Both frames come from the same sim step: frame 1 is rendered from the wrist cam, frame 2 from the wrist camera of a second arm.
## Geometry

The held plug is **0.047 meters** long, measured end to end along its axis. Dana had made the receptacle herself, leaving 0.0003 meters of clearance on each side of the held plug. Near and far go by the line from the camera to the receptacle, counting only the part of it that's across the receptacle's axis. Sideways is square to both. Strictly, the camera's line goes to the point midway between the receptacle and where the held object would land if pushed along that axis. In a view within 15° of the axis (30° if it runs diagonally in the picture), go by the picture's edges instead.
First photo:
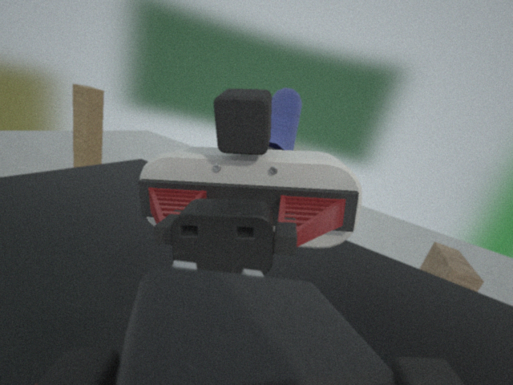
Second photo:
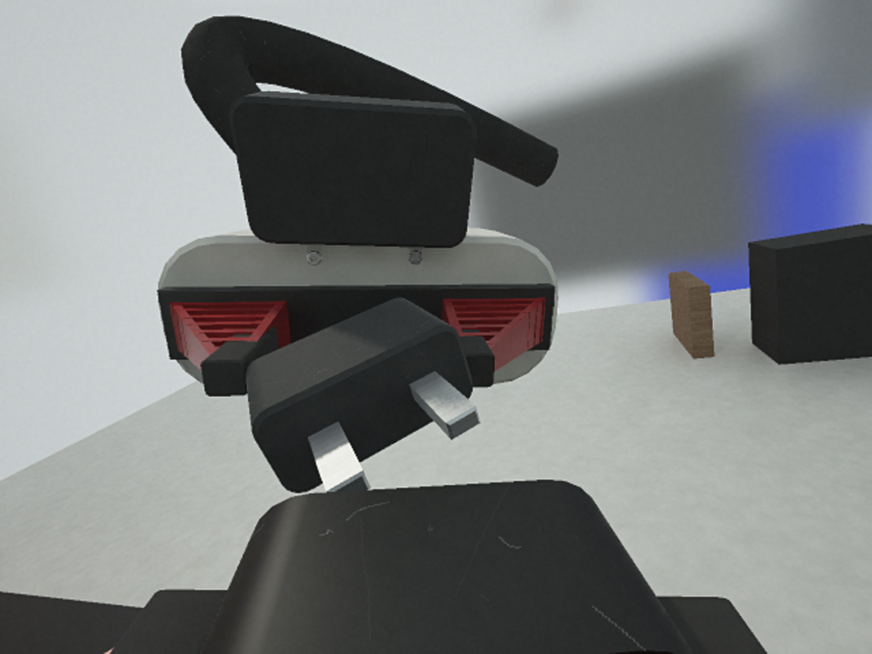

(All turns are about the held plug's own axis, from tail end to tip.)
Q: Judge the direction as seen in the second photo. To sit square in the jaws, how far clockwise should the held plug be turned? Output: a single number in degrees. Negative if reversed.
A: 18

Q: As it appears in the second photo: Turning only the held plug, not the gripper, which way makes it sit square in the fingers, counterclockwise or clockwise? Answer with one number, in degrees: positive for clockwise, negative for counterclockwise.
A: 18

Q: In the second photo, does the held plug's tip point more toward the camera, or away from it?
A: toward
